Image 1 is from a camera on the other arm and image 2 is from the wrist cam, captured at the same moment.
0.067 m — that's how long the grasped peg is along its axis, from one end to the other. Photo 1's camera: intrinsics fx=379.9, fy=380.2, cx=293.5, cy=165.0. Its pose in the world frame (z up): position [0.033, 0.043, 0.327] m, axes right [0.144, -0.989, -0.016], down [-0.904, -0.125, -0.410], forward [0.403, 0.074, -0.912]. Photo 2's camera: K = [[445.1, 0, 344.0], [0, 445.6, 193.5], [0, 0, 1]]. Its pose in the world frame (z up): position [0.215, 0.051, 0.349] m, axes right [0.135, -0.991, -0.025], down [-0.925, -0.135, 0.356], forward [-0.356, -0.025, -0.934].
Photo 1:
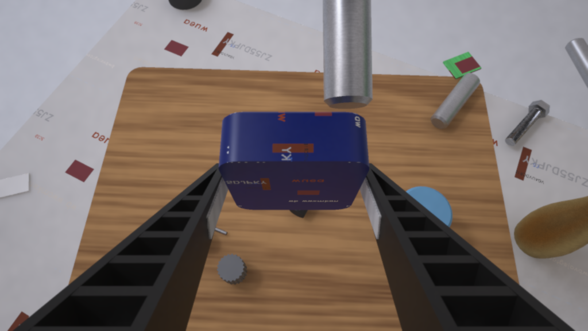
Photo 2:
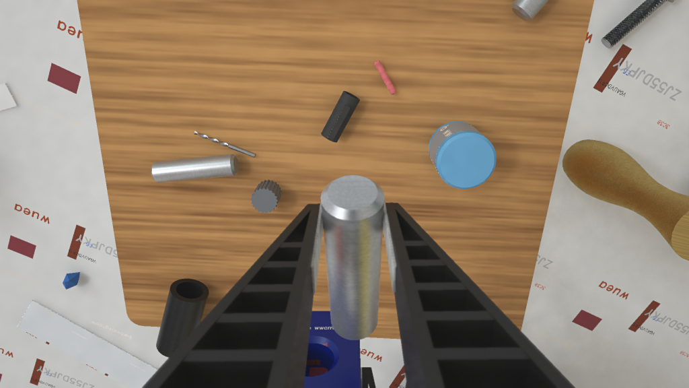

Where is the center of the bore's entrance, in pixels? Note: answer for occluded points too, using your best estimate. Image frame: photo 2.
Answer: (311, 355)
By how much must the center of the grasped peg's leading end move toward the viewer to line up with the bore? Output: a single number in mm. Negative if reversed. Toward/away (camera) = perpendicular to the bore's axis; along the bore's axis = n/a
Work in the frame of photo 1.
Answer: 2.4
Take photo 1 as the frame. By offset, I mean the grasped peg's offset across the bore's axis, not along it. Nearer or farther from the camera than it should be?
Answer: farther
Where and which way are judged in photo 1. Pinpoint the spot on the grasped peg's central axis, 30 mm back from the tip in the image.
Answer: (346, 23)
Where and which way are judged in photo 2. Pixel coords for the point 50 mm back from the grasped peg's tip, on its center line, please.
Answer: (353, 233)
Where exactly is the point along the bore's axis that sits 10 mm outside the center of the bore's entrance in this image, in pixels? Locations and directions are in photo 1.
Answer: (302, 118)
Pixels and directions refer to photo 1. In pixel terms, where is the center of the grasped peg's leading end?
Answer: (348, 105)
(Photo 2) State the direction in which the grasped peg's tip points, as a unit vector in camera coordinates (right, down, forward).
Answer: [0.02, 0.72, 0.69]
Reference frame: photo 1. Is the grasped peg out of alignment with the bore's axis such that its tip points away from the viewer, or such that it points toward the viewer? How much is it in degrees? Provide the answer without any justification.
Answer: away, 21 degrees
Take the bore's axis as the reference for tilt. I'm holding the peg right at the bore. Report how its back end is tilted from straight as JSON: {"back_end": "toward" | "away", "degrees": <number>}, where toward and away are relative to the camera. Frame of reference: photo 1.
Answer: {"back_end": "toward", "degrees": 21}
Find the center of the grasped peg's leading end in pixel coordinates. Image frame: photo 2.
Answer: (354, 321)
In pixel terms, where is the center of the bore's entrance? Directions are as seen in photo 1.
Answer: (302, 143)
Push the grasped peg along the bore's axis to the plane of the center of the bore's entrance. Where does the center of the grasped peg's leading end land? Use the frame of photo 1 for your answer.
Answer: (350, 144)
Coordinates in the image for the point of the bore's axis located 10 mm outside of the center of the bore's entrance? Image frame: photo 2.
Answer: (310, 334)
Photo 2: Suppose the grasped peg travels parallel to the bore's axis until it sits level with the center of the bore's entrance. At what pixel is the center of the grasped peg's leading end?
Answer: (354, 353)
